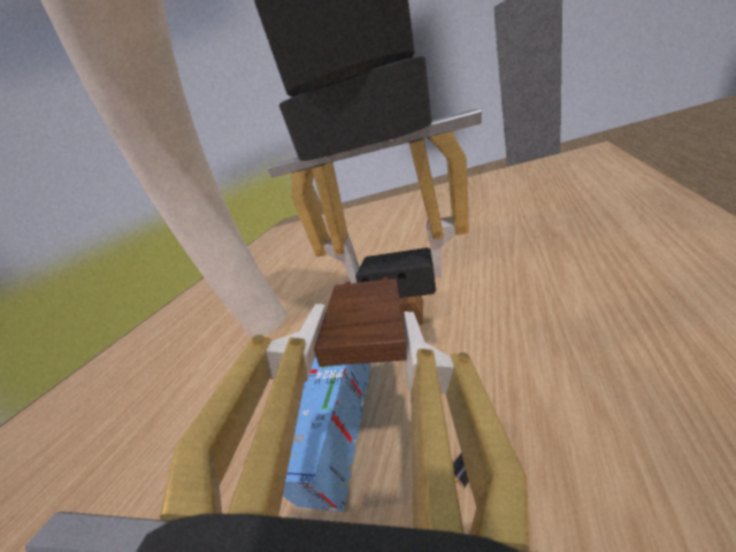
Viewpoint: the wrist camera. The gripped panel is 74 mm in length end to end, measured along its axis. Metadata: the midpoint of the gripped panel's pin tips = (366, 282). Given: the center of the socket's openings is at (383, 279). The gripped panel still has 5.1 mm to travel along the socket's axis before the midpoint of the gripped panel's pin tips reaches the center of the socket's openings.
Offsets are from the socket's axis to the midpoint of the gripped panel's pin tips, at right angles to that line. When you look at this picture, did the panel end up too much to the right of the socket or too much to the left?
left
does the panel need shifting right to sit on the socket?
yes
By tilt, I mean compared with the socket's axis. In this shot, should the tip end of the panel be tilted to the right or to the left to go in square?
It should be tilted to the right.
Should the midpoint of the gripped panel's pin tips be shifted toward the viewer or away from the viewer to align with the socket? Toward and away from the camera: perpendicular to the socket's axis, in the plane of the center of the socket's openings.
toward
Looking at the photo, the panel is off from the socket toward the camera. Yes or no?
No
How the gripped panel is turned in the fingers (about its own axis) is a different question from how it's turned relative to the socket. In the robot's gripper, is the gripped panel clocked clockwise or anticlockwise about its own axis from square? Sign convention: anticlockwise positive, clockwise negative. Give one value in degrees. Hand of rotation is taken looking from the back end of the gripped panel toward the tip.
12.1
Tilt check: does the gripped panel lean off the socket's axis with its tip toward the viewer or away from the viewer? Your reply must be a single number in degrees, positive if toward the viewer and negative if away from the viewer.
-4.6
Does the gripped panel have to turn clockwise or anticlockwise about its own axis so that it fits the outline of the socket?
anticlockwise
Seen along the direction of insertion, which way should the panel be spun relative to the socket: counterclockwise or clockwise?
It should be spun counterclockwise.
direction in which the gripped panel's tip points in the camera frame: [0.03, -0.41, 0.91]
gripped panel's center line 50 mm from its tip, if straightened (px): (349, 326)
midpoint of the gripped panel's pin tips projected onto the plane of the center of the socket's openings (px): (368, 279)
